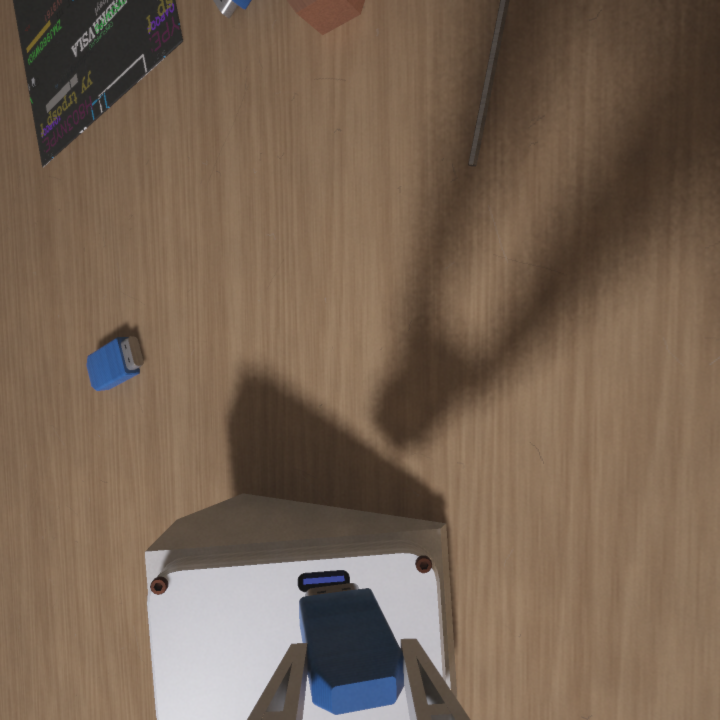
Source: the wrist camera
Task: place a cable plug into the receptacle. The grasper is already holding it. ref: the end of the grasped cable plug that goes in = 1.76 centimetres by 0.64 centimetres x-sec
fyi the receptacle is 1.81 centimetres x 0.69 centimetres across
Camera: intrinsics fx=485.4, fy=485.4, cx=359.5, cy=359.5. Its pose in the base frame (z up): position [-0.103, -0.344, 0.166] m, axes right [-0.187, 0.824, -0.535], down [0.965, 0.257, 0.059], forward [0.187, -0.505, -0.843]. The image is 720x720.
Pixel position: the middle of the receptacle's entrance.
[323, 581]
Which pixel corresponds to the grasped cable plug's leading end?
[332, 595]
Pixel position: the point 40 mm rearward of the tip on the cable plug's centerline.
[358, 677]
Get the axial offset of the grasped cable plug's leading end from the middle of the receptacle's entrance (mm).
13 mm
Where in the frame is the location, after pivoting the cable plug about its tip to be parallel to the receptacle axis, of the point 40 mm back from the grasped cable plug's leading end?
[327, 681]
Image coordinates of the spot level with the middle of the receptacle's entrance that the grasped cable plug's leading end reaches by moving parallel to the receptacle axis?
[333, 576]
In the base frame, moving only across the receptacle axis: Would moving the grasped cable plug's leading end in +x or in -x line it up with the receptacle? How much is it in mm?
+x, 2 mm
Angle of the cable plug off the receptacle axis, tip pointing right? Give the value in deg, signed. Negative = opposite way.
-11
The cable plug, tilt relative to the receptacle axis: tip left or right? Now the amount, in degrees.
left, 11°
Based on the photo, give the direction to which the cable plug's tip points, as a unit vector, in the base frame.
[0.21, -0.67, -0.71]
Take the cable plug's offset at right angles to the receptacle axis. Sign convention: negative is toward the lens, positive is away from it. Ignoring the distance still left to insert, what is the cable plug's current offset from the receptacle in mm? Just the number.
-2
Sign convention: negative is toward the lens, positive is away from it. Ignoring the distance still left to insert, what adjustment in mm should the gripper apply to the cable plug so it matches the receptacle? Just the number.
2
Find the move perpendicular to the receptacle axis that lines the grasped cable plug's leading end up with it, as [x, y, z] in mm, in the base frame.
[2.3, -2.3, 1.9]
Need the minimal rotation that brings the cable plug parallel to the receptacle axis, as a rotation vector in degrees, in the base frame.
[10, 3, 0]
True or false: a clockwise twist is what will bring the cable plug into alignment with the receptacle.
False
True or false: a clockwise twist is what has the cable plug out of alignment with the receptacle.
True
